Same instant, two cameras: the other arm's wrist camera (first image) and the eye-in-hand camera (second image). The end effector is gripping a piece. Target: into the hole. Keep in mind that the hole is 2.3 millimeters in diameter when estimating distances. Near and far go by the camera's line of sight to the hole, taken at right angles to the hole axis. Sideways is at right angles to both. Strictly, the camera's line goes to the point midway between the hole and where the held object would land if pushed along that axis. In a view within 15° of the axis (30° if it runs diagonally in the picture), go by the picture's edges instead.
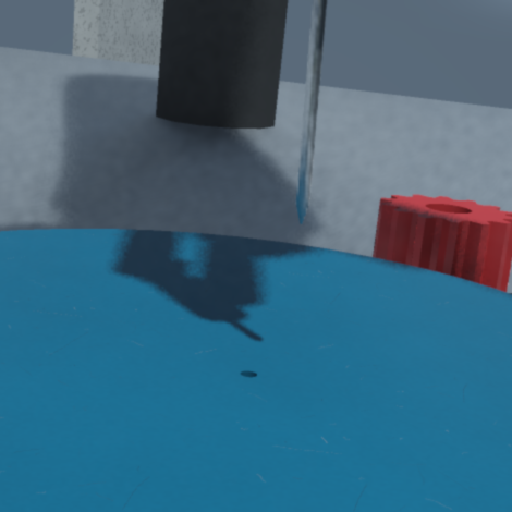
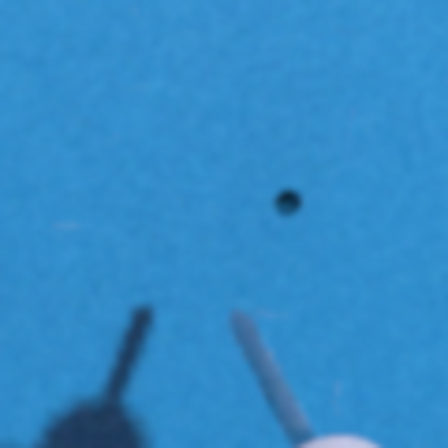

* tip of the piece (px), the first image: (300, 224)
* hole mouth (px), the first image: (248, 374)
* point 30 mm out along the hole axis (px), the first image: (270, 155)
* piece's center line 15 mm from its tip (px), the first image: (310, 114)
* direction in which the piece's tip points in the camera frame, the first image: [-0.07, 0.96, 0.27]
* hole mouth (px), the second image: (288, 202)
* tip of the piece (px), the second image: (232, 309)
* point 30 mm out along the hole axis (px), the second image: (377, 343)
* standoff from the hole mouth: 20 mm
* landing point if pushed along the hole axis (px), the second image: (182, 217)
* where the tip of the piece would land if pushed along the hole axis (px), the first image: (285, 359)

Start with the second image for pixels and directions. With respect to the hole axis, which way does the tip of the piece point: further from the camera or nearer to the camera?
nearer

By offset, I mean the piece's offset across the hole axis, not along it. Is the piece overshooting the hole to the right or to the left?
left

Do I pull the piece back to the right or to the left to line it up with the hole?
right

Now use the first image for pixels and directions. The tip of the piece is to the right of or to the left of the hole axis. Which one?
right
